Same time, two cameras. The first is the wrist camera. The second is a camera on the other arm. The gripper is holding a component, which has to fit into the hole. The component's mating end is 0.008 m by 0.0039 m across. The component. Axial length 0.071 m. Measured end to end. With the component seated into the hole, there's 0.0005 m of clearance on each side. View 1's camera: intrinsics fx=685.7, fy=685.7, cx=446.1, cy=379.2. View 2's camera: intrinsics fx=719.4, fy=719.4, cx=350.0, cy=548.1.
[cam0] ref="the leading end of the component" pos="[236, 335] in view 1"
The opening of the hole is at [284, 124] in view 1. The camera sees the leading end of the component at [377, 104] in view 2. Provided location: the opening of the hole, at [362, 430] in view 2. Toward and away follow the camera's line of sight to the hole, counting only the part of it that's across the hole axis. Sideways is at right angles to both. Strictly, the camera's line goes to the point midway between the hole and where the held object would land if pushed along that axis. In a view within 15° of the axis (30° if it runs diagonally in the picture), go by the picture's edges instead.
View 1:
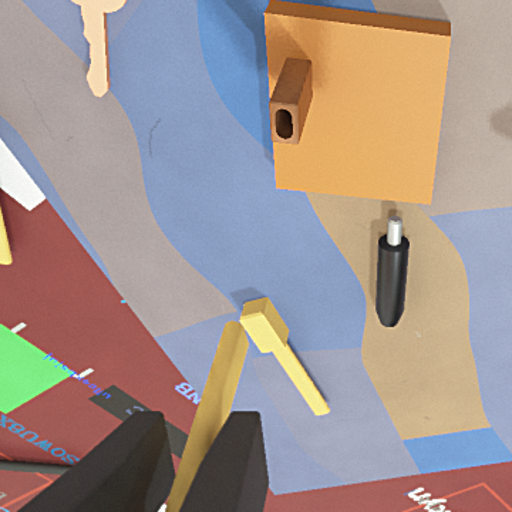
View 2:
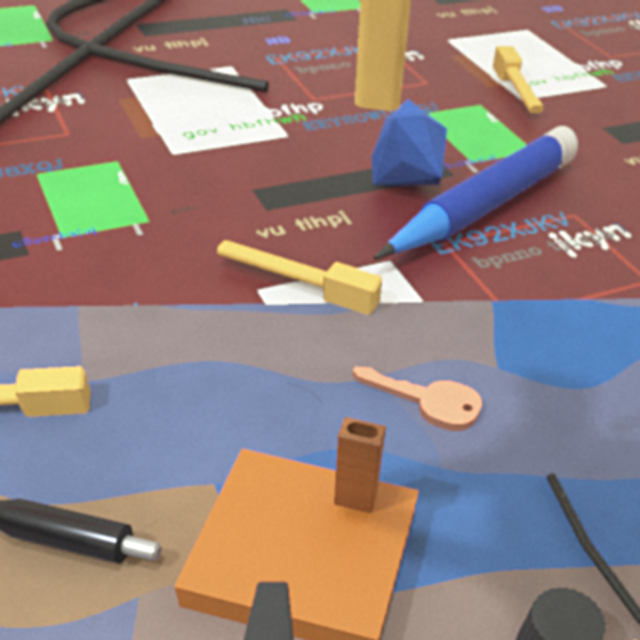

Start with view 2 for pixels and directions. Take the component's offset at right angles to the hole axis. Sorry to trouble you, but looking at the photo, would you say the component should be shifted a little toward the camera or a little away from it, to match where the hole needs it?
away
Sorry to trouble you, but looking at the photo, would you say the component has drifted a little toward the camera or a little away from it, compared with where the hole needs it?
toward
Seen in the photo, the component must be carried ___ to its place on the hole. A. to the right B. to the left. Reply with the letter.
A
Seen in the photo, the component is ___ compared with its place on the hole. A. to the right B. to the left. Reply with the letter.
B
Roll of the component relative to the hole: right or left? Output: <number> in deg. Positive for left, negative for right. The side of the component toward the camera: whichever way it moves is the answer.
-7
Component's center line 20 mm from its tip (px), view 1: [213, 410]
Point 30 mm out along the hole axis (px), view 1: [264, 181]
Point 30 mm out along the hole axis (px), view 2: [371, 340]
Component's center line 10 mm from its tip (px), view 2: [382, 39]
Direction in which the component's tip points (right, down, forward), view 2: [-0.06, 0.58, 0.81]
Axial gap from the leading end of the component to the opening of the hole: 0.084 m
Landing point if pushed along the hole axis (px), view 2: [350, 437]
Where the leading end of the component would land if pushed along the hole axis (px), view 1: [297, 134]
